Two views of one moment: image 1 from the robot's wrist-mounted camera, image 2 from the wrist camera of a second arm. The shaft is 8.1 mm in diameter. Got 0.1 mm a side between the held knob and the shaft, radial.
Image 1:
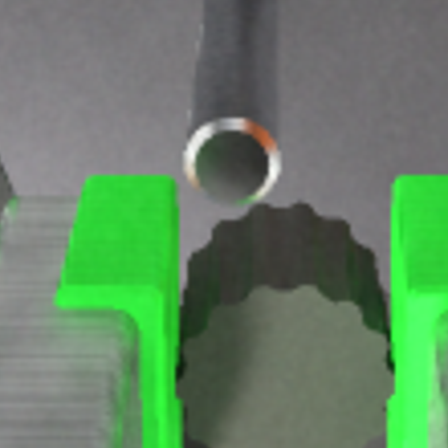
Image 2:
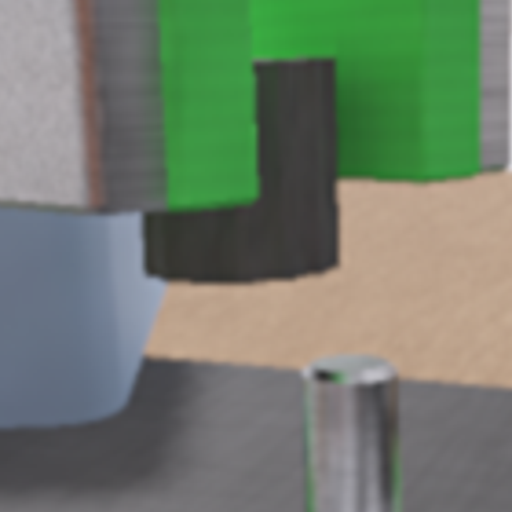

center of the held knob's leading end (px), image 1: [282, 295]
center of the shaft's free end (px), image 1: [231, 165]
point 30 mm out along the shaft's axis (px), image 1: [223, 316]
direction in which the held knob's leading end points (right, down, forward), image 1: [-0.02, -0.28, 0.96]
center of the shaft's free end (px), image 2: [349, 362]
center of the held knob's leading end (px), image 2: [242, 268]
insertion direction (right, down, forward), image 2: [0.04, 0.97, 0.24]
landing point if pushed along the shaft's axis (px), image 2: [245, 357]
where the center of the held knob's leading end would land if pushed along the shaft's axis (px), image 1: [282, 258]
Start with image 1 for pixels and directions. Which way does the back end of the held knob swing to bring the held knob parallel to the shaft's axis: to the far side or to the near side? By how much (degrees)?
far side, 1°
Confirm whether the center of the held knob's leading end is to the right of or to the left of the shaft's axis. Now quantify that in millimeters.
right, 4.5 mm
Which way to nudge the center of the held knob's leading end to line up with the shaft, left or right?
left
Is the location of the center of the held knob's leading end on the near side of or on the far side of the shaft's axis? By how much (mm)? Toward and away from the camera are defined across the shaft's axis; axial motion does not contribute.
far side, 8.4 mm
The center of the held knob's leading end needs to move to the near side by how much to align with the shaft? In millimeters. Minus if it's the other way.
8.4
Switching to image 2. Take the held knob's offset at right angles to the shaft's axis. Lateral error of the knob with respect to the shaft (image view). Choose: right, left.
Left
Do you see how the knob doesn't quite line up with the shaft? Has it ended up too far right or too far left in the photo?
It's ended up too far left.
